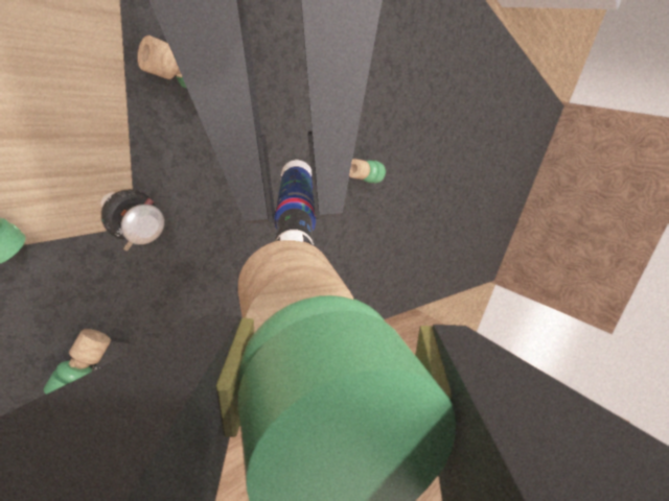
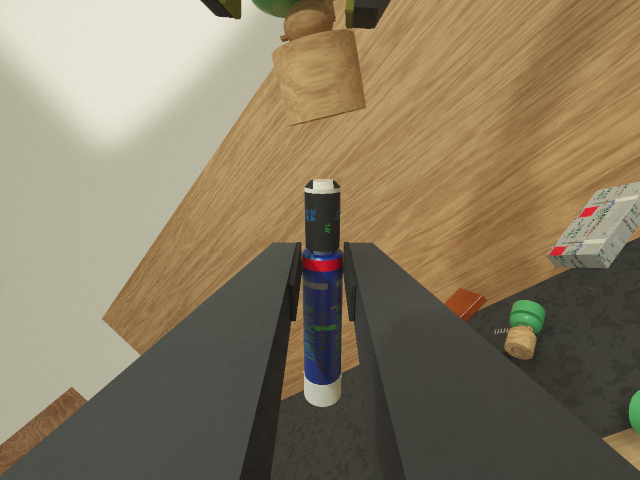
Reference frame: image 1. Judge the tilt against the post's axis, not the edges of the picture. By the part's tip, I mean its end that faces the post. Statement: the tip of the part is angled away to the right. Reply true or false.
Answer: false
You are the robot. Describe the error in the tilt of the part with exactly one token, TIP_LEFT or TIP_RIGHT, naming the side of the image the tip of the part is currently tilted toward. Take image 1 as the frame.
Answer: TIP_LEFT
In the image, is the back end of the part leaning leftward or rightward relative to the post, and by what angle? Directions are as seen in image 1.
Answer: Rightward, 11.8°
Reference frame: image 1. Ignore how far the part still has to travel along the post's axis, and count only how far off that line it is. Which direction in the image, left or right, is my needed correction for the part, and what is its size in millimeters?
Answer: Right, 1 mm
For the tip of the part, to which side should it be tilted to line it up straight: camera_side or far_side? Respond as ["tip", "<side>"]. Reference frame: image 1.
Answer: ["tip", "camera_side"]
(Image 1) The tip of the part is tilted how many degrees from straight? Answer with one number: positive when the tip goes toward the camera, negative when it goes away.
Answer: -5.2°
